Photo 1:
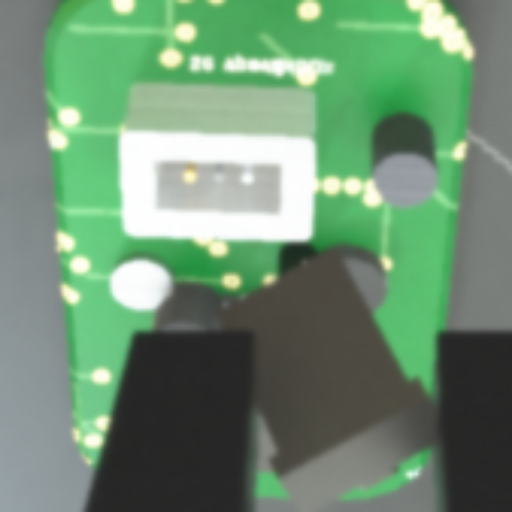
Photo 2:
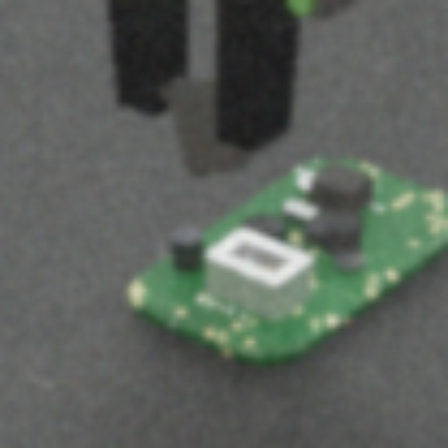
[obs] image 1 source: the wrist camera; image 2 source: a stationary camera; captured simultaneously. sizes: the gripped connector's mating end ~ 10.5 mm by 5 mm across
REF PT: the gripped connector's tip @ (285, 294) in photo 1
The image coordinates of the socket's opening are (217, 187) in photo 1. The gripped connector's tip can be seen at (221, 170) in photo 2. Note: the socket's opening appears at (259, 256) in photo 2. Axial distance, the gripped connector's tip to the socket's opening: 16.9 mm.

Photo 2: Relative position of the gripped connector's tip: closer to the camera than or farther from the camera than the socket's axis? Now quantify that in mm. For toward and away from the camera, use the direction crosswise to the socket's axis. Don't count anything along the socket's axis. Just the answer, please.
2.1 mm farther

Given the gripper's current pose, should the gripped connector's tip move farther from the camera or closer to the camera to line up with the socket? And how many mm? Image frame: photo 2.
2.1 mm closer

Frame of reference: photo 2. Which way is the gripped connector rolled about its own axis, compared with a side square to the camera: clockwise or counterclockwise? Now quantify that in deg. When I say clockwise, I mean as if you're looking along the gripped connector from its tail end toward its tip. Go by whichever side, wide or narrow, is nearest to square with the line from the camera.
Unclear from this view: somewhere between 29.0° clockwise and 3.0° counterclockwise. A closer look or another angle would help.

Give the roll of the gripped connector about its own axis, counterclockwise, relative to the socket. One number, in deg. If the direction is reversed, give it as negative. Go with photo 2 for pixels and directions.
23.5

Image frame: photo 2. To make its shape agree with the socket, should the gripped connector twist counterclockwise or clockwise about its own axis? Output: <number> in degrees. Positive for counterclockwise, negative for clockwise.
-23.5
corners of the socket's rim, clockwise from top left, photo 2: (224, 253), (244, 239), (294, 259), (274, 273)
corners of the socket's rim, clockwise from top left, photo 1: (151, 158), (283, 162), (282, 216), (153, 212)
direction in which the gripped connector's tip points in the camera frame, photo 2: [0.26, 0.92, 0.30]

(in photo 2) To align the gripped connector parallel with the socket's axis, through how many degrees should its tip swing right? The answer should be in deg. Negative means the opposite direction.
-13.5

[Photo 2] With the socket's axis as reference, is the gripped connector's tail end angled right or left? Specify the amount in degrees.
13.5° left
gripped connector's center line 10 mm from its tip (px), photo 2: (206, 116)

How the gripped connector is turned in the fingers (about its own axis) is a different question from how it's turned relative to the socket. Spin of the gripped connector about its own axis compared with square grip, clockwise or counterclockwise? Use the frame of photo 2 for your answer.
counterclockwise
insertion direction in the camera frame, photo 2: [0.02, 0.82, 0.58]
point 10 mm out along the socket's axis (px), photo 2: (258, 208)

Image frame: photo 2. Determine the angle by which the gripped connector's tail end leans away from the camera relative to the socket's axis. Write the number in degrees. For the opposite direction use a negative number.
16.9

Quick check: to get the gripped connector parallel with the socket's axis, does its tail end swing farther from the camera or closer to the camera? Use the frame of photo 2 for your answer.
closer
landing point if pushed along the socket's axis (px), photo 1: (290, 168)
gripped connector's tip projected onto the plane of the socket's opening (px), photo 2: (223, 251)
